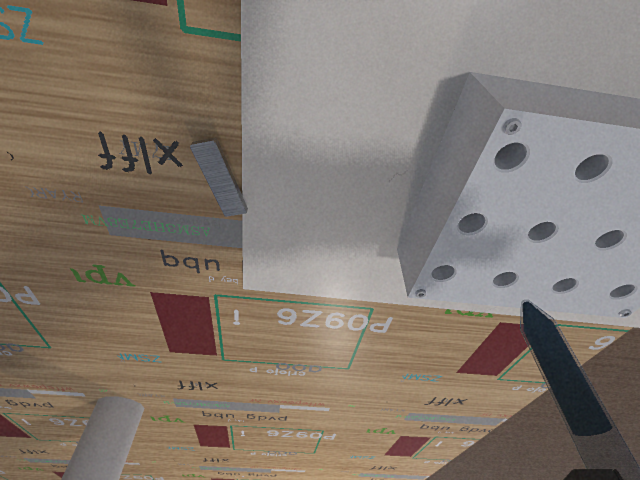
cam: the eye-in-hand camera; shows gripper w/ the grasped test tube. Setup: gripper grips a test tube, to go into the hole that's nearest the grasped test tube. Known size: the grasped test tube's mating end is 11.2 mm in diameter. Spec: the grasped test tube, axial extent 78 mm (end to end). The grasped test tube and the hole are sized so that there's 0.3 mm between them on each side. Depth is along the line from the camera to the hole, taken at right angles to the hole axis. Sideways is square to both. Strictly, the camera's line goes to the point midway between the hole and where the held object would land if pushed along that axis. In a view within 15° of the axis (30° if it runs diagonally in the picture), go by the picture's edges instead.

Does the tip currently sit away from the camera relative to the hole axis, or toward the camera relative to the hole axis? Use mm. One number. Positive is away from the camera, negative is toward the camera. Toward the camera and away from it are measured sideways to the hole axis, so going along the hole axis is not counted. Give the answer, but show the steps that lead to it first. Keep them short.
Tip at x=525, y=301, hole at x=472, y=224
Gap along the axis ≈ 42.6 mm
Pushed straight in, it lands at x=484, y=224
Its miss has a component of 5.4 px away from the camera
Scale that way ≈ 1.55 px/mm
Offset = 5.4 / 1.55 = 3.5 mm
=> 3.5
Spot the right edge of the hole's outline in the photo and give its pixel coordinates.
x=485, y=218
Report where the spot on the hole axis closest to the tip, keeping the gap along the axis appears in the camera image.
x=509, y=301
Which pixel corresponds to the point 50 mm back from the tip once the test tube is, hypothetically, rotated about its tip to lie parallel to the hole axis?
x=608, y=460
